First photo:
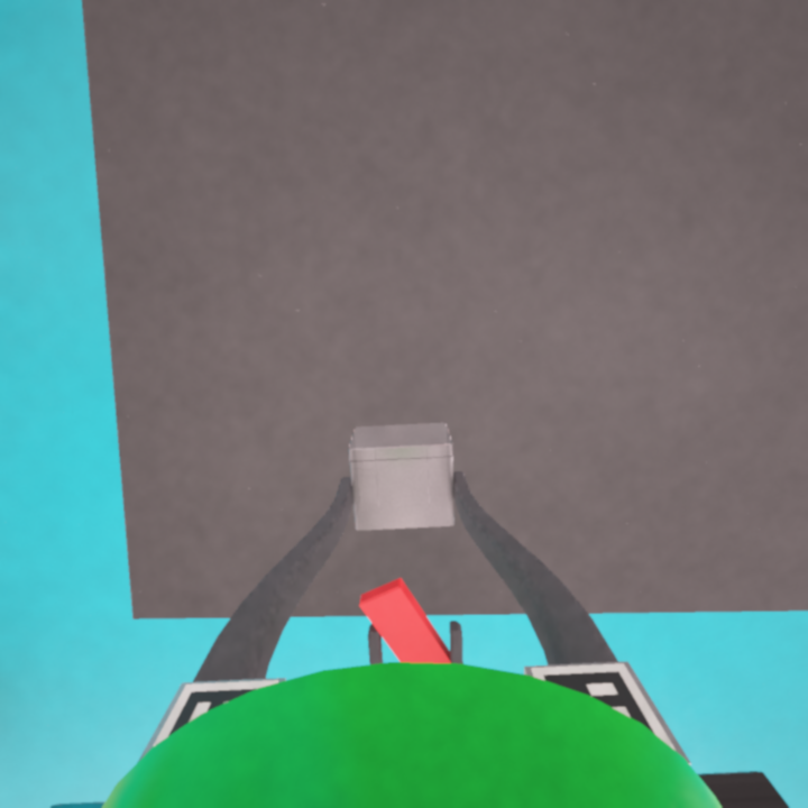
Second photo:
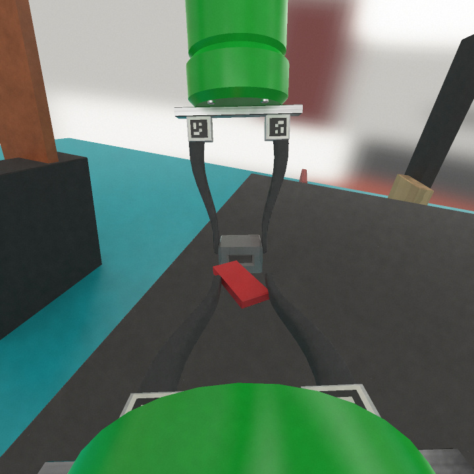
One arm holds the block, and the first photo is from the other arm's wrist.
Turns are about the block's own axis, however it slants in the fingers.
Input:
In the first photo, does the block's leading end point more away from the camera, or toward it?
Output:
Toward
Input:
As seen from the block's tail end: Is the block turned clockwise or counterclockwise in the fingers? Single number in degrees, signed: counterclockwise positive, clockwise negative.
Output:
-1
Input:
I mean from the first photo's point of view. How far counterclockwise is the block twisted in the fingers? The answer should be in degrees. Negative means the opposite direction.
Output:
+1
